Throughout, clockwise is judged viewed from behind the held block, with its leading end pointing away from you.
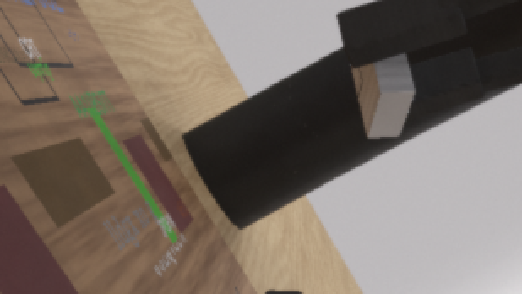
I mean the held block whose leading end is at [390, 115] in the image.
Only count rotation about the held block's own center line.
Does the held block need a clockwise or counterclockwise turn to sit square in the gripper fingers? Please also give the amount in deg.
25° clockwise
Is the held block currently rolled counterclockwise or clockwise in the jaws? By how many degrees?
25° counterclockwise
